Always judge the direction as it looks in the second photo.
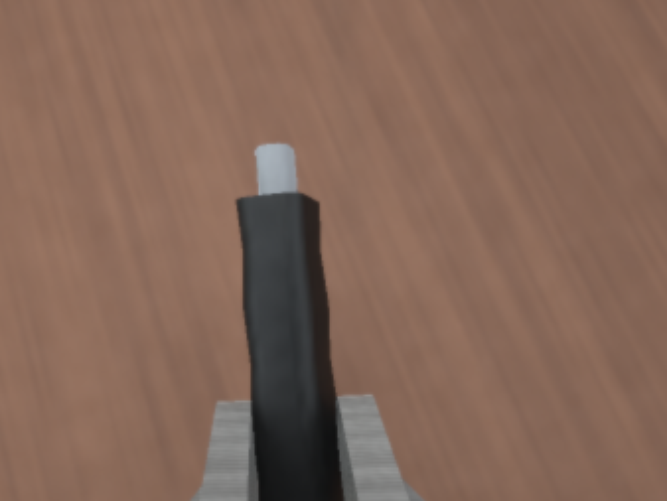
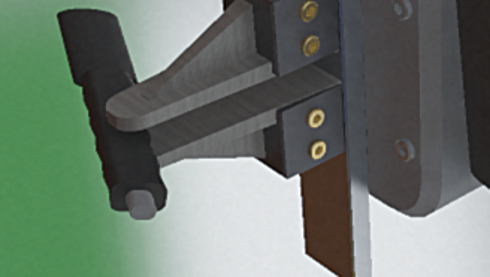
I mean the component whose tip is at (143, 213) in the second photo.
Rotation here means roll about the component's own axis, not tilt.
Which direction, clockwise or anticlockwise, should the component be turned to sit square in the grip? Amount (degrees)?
14° anticlockwise
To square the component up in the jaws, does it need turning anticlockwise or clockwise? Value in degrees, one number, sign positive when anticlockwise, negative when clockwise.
+14
